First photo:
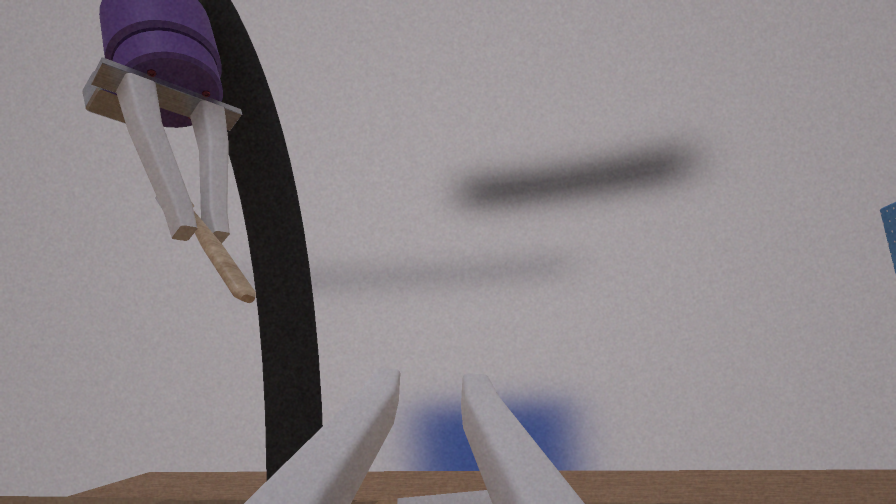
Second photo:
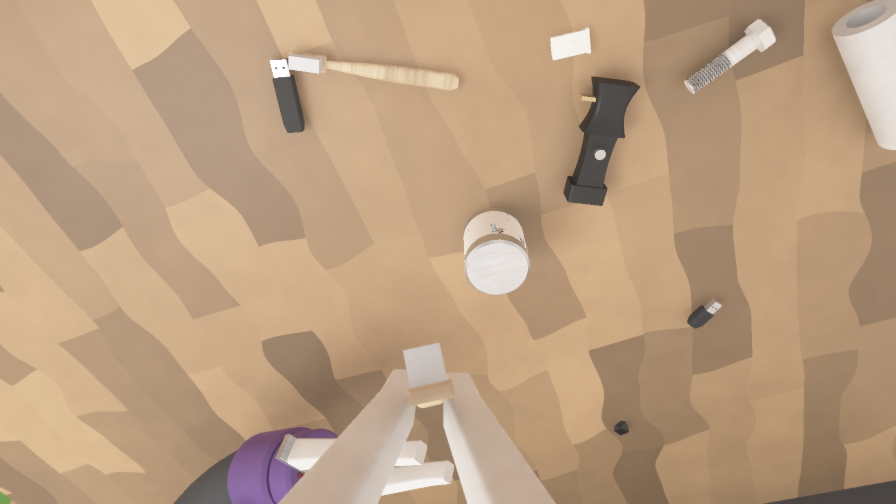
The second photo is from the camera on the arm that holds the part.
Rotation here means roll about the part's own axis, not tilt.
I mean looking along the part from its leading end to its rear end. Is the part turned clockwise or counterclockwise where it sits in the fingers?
Clockwise
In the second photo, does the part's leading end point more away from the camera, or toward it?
Away
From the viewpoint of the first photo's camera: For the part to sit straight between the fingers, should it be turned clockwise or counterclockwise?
Counterclockwise
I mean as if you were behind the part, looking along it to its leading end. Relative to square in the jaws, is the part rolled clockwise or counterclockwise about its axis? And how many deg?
Counterclockwise, 16°
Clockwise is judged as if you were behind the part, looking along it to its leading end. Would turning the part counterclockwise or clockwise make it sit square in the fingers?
Clockwise
